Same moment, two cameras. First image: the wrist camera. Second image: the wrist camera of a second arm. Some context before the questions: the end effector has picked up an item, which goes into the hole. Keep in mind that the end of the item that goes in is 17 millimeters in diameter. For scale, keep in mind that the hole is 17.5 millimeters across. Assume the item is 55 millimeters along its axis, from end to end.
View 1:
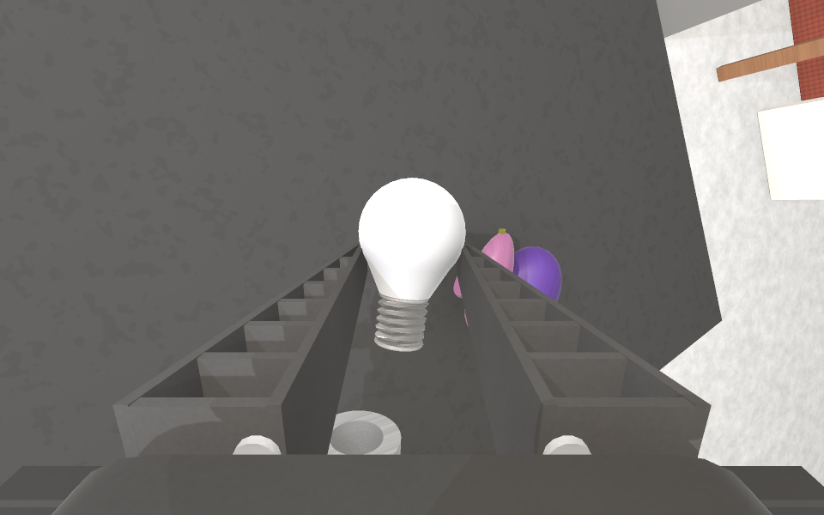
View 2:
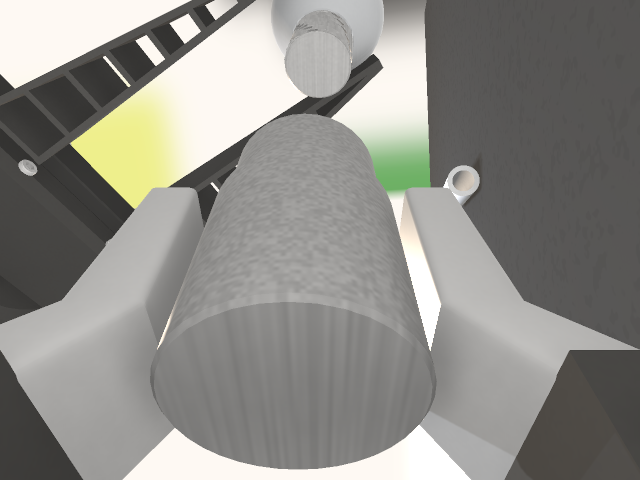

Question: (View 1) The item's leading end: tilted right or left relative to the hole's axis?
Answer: left
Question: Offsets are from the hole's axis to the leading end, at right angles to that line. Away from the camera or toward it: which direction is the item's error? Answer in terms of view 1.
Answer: Away from the camera.
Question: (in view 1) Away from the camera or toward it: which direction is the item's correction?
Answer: Toward the camera.
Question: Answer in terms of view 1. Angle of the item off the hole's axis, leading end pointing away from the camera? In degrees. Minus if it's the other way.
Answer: -8
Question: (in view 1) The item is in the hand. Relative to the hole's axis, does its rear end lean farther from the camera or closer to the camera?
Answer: farther
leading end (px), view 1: (398, 343)
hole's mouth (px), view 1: (356, 436)
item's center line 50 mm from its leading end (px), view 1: (416, 194)
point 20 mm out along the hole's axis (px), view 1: (357, 381)
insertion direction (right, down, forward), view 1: [-0.04, 0.97, 0.24]
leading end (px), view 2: (317, 67)
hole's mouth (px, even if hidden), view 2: (306, 180)
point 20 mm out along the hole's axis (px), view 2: (308, 143)
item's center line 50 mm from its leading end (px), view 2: (329, 6)
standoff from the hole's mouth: 28.6 mm
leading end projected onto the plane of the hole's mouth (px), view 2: (317, 105)
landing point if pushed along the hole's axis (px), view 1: (395, 418)
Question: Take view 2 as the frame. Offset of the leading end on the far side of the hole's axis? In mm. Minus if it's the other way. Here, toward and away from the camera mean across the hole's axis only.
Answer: -16.2
